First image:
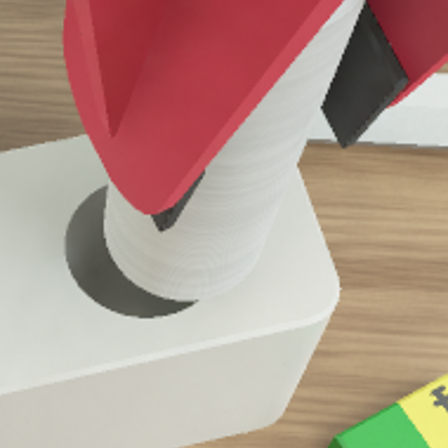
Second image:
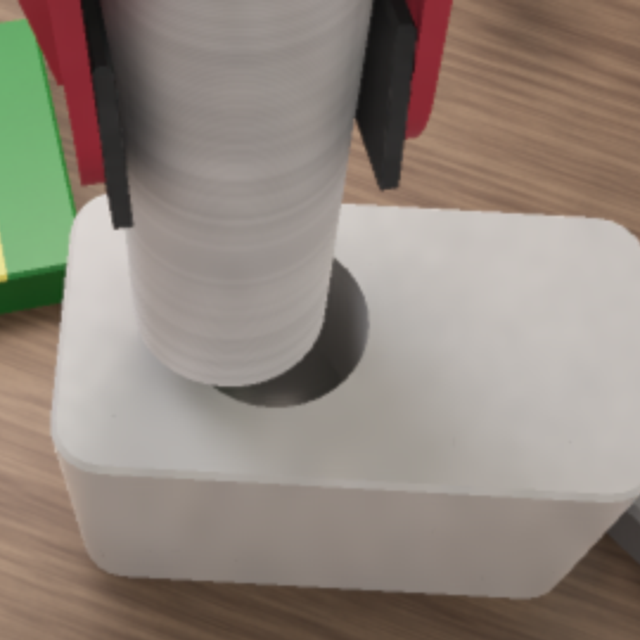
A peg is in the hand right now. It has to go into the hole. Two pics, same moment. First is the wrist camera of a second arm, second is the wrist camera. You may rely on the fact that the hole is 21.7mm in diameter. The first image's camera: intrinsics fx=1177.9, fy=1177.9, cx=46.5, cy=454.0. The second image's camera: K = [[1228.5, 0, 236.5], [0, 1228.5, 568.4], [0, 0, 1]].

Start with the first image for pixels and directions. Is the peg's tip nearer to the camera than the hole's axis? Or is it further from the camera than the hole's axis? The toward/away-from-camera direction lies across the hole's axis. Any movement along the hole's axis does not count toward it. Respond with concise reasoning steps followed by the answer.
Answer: The first image: tip at (182, 233), hole at (144, 245)
The second image: tip at (228, 312), hole at (273, 320)
Let g be the gap along the axis, d the offset away from the first image's camera, and s the offset to the right in the first image
s ≈ 4.7 mm
In the first image it looks 2.2 mm out along the axis: 0.5 g + 0.86 d - 0.02 s = 2.2
In the second image it looks 0.4 mm out along the axis: 0.49 g - 0.81 d + 0.32 s = 0.4
Solving: g = 1.1 mm, d = 2.0 mm
So: further

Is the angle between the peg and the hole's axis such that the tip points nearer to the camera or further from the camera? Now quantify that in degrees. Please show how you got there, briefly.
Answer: Tip at (182, 233)
10 mm back along its center line: (191, 197)
If it were straight, that would be at (190, 193)
The difference has a component of 3.7 px nearer to the camera
At about 6.81 px/mm, that's 3.7 / 6.81 = 0.5 mm
Its tail end leans asin(0.5 / 10) = 3° that way, so its tip points further from the camera
So: 3 degrees further

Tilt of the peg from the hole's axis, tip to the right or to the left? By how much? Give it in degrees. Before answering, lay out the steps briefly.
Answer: Tip at (182, 233)
10 mm back along its center line: (191, 197)
If it were straight, that would be at (190, 193)
The difference has a component of 2.3 px to the right
At about 7.92 px/mm, that's 2.3 / 7.92 = 0.3 mm
Its tail end leans asin(0.3 / 10) = 2° that way, so its tip points to the left
So: 2 degrees left

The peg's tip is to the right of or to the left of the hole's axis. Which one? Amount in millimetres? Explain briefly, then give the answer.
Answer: Tip at (182, 233), hole at (144, 245)
Gap along the axis ≈ 1.2 mm
Pushed straight in, it lands at (181, 238)
Its miss has a component of 34.9 px to the right
Scale that way ≈ 7.4 px/mm
Offset = 34.9 / 7.4 = 4.7 mm
So: 4.7 mm right

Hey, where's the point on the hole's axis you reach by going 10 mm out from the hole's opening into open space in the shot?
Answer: (150, 206)

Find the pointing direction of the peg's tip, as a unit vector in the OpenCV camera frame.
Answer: [-0.01, 0.28, 0.96]

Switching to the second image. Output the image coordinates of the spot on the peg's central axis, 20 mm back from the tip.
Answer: (231, 198)

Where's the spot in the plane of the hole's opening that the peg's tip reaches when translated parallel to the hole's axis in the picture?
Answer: (228, 317)
